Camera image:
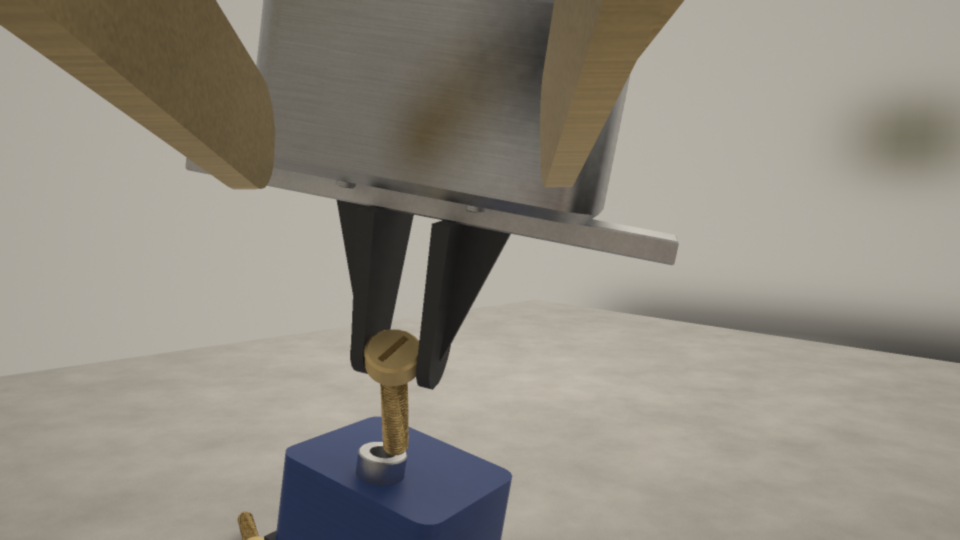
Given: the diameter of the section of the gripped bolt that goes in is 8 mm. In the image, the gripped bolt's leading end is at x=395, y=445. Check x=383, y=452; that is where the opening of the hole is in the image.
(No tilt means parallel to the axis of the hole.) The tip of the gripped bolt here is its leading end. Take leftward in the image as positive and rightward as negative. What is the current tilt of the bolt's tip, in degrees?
-5.7°
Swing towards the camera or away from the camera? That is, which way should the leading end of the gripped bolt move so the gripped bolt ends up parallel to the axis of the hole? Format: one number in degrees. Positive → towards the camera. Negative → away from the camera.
32.6
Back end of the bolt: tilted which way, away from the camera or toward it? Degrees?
Toward the camera, 32.6°
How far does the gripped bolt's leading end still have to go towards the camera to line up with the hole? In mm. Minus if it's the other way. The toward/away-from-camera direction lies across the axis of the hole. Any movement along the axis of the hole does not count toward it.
-1
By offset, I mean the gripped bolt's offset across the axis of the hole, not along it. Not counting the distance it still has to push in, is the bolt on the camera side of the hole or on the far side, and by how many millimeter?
On the camera side, 1 mm.
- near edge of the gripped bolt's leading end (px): x=395, y=456
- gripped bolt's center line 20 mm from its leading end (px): x=394, y=406
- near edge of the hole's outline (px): x=382, y=458
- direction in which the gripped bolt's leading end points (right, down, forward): [-0.06, 0.72, 0.69]
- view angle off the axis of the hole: 64.7 degrees
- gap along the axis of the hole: 3 mm
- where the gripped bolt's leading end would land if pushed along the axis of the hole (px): x=394, y=455
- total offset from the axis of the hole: 4 mm
